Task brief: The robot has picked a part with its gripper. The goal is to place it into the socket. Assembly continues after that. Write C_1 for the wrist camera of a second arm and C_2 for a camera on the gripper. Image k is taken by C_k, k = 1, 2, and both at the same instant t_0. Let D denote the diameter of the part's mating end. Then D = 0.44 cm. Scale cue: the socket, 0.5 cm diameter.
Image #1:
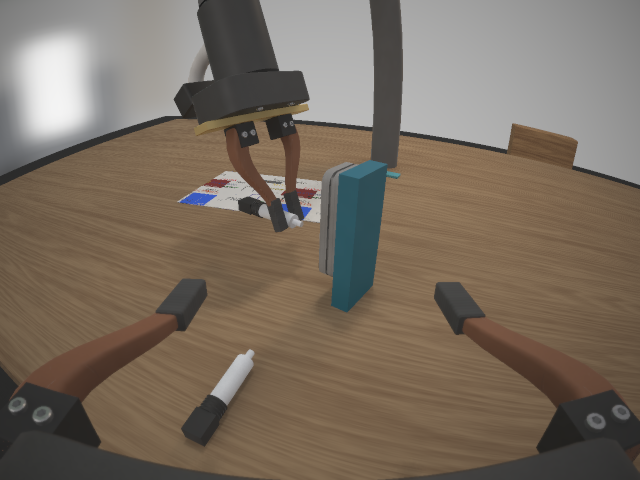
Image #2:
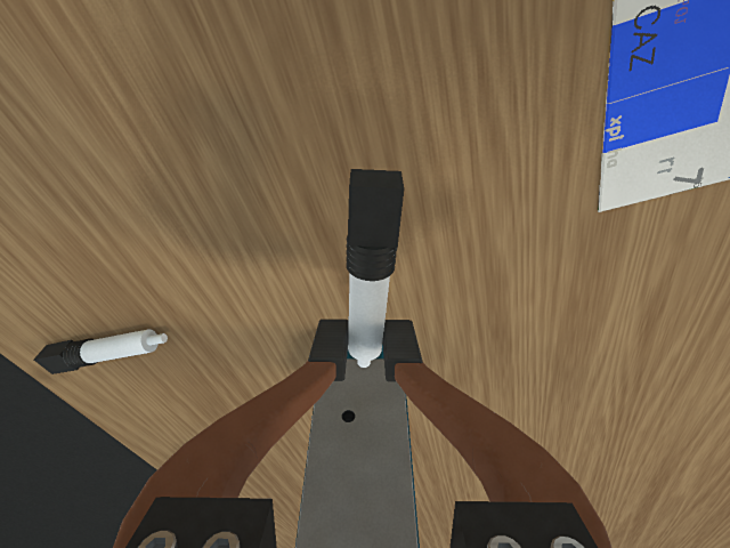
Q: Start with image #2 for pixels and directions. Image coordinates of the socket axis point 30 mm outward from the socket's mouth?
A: (346, 367)

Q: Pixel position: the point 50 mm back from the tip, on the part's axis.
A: (372, 238)

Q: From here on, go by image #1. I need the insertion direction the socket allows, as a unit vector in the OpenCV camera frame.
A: [0.83, 0.30, -0.48]

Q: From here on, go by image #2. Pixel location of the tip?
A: (363, 362)

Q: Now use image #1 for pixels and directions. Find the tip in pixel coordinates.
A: (301, 224)

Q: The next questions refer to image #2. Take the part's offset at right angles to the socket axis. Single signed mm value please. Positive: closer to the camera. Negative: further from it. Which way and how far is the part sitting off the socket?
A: -2.4

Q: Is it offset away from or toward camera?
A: Away

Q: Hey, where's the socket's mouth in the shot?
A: (348, 416)

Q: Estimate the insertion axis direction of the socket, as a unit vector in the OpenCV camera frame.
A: [-0.01, 0.78, 0.63]

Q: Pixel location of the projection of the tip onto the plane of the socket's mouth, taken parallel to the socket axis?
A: (363, 409)

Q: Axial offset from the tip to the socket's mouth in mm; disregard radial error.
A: 29.1 mm

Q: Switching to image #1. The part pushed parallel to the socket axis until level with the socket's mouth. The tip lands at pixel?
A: (334, 235)

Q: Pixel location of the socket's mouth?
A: (330, 235)

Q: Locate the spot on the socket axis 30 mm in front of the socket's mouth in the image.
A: (296, 223)

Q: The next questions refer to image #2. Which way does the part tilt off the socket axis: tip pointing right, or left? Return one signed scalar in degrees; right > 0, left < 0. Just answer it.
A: -2

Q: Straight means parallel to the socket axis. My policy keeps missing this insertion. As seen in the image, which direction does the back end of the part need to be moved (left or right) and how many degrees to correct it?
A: Left, 2 degrees
